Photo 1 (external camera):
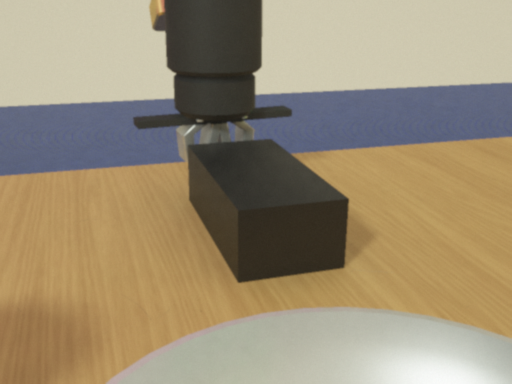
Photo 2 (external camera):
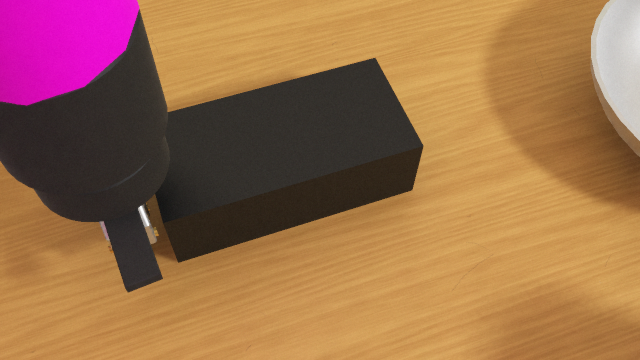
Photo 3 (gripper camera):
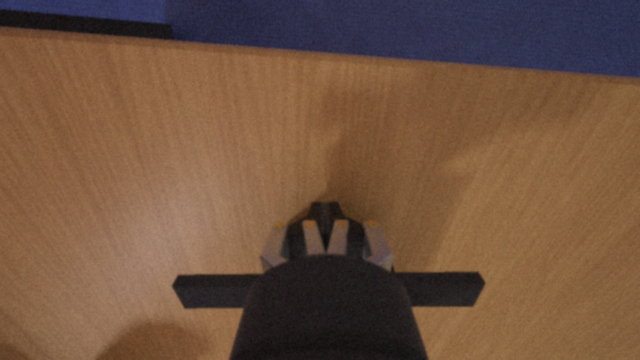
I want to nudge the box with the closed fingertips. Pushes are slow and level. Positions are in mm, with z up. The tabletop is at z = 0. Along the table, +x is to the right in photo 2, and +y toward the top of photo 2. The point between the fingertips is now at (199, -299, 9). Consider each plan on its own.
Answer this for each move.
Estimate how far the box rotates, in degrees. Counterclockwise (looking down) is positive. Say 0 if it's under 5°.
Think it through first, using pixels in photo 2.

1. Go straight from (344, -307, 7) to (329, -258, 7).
Center of mass: (279, 157)
Path: (405, 241) to (373, 164)
Looking along the push, its line passes 52 mm right of the center of mass.
Pushing on the right turns it counterclockwise.
Answer: 30

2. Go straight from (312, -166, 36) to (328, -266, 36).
Center of mass: (279, 157)
Path: (342, 10) to (377, 145)
Looking along the push, its line passes 50 mm left of the center of mass.
Pushing on the left turns it clockwise.
Answer: -40
